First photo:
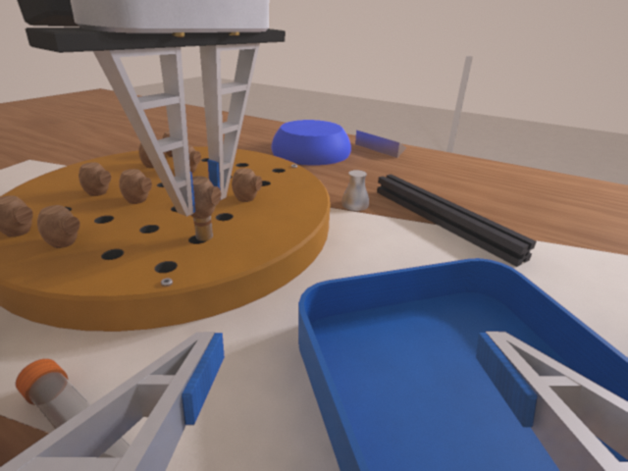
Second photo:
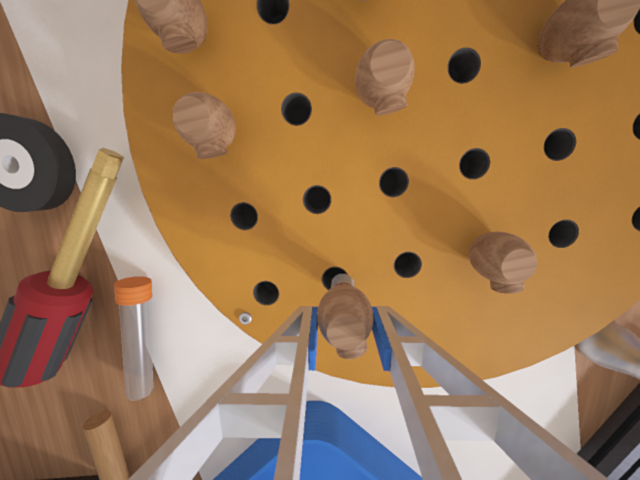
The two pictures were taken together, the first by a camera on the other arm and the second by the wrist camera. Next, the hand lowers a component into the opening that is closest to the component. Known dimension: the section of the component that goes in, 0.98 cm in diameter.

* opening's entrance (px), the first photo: (198, 239)
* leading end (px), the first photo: (204, 236)
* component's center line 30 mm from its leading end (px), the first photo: (198, 190)
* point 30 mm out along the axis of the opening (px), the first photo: (191, 192)
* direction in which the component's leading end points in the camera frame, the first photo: [-0.04, 0.85, 0.52]
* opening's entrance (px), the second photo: (335, 279)
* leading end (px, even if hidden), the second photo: (342, 284)
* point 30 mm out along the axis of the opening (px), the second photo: (336, 313)
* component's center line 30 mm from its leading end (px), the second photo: (345, 321)
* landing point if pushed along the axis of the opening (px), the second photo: (342, 283)
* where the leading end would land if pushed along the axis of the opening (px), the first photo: (204, 237)
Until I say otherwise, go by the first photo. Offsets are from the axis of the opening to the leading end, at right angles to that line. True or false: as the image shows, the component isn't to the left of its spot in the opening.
True
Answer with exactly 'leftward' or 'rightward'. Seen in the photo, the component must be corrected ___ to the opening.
leftward
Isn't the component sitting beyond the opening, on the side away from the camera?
Yes
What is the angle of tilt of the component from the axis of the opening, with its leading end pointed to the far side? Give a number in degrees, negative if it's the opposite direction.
+1.2
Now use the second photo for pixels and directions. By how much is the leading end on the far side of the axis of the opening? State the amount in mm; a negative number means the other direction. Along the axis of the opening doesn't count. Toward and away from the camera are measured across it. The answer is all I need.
+2.1
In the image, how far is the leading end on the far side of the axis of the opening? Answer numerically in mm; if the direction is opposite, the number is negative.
+2.1
